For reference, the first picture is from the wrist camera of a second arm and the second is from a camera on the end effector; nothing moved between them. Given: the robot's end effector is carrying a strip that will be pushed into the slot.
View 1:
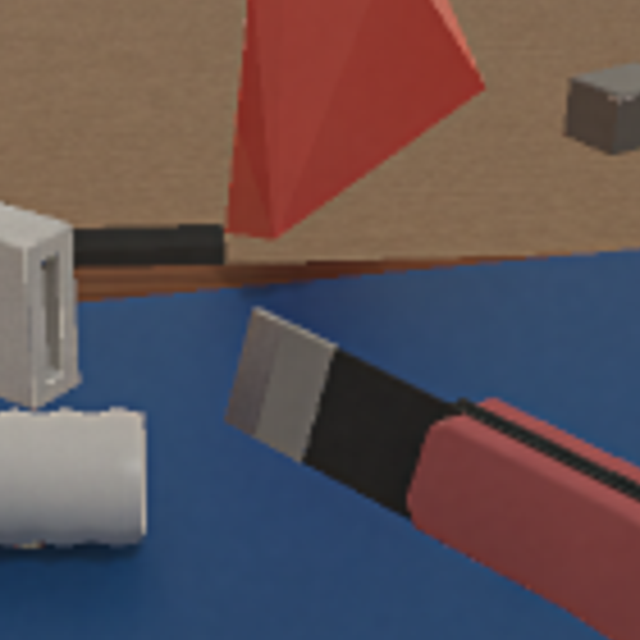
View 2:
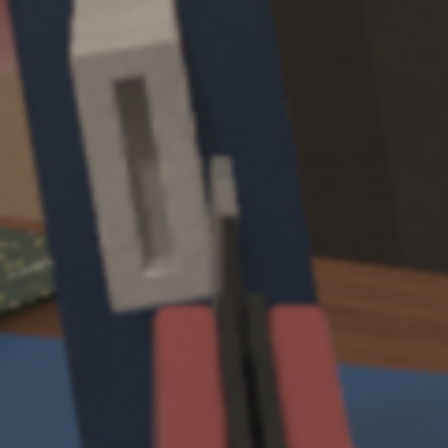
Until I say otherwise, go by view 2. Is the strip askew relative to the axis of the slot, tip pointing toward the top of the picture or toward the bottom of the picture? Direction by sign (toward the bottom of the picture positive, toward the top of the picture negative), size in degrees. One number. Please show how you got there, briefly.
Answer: Tip at (219, 250)
10 mm back along its center line: (227, 312)
If it were straight, that would be at (225, 289)
The difference has a component of 24.0 px toward the bottom of the picture
At about 15.78 px/mm, that's 24.0 / 15.78 = 1.5 mm
Its tail end leans asin(1.5 / 10) = 9° that way, so its tip points toward the top of the picture
Answer: -9
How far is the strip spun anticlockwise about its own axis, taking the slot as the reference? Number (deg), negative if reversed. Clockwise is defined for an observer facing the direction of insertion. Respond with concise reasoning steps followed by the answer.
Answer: Across its tip, its midline runs from (210, 250) to (228, 250)
Matched to the slot, that would run from (211, 251) to (228, 248)
So it's rolled about 9° clockwise
Answer: -9
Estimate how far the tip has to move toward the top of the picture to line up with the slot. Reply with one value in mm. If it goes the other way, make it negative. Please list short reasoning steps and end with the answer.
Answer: Tip at (219, 250), slot at (144, 175)
Gap along the axis ≈ 21.7 mm
Pushed straight in, it lands at (208, 177)
Its miss has a component of 1.7 px toward the bottom of the picture
Scale that way ≈ 13.47 px/mm
Offset = 1.7 / 13.47 = 0.1 mm
Answer: 0.1
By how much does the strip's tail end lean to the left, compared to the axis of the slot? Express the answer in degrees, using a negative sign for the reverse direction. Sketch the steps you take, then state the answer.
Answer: Tip at (219, 250)
10 mm back along its center line: (227, 312)
If it were straight, that would be at (225, 289)
The difference has a component of 1.4 px to the right
At about 16.0 px/mm, that's 1.4 / 16.0 = 0.1 mm
Its tail end leans asin(0.1 / 10) = 1° that way, so its tip points to the left
Answer: -1
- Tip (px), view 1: (241, 365)
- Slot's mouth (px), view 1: (54, 319)
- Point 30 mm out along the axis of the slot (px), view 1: (282, 398)
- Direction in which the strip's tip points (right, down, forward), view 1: [-0.76, -0.44, 0.49]
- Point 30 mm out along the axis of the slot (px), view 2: (150, 280)
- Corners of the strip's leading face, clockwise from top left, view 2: (211, 156), (229, 156), (227, 342), (210, 342)
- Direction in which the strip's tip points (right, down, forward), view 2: [0.00, -0.21, 0.98]
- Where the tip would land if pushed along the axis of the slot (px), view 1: (81, 311)
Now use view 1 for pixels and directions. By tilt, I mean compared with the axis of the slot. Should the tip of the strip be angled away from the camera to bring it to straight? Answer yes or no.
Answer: yes
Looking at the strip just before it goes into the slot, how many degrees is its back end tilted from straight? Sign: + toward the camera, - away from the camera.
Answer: -4°
